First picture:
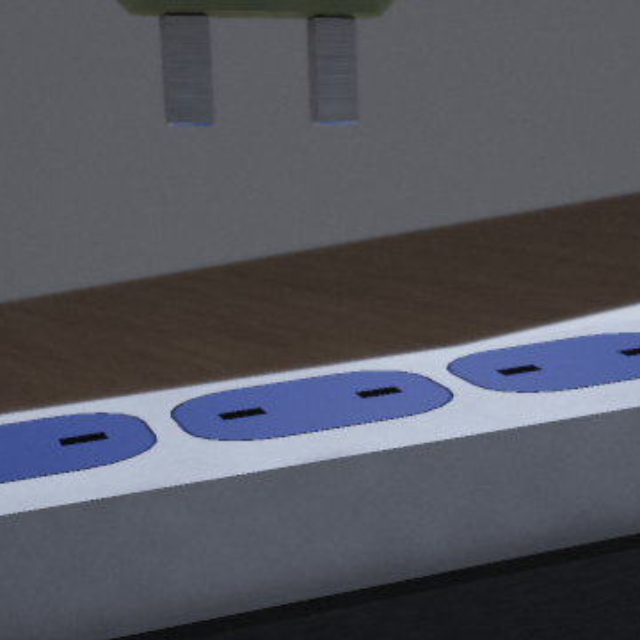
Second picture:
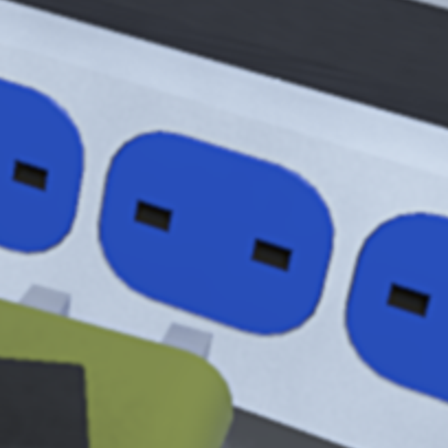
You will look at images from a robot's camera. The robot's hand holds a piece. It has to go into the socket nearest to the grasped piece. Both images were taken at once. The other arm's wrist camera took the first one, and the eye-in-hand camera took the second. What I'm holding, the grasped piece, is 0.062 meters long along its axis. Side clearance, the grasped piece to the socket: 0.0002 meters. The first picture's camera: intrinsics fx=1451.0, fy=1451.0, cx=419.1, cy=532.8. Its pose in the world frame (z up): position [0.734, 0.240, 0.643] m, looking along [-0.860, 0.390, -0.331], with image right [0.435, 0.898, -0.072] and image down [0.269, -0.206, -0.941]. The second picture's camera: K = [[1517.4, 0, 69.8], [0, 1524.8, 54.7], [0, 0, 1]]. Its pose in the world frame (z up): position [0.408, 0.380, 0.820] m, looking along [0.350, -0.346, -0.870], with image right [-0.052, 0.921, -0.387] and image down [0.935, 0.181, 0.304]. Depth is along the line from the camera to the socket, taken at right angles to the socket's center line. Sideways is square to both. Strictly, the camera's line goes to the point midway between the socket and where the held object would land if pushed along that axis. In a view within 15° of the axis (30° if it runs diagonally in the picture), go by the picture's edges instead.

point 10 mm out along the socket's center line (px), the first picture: (305, 339)
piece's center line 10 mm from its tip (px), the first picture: (260, 54)

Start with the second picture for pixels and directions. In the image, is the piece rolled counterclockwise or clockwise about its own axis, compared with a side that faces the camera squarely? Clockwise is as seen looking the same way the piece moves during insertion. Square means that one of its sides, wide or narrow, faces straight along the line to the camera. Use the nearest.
counterclockwise

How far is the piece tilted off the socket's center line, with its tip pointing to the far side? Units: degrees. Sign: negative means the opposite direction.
+5

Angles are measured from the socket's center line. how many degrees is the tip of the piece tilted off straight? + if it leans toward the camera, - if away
-5°

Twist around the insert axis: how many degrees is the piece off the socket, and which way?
2°, counterclockwise

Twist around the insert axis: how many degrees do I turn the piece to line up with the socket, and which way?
2°, clockwise
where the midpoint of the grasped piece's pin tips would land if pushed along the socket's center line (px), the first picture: (292, 398)
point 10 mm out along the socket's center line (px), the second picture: (193, 259)
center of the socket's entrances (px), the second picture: (211, 235)
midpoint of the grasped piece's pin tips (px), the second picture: (120, 318)
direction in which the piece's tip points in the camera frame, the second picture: [0.31, -0.27, 0.91]
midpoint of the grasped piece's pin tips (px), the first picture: (263, 125)
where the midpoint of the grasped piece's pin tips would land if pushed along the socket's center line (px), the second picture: (205, 209)

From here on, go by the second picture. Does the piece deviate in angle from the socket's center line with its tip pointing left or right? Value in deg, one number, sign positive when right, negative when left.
-3

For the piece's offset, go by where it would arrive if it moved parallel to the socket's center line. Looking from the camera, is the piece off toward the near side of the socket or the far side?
Near side

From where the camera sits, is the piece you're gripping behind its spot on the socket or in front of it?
In front
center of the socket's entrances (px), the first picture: (311, 402)
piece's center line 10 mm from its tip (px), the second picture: (101, 348)
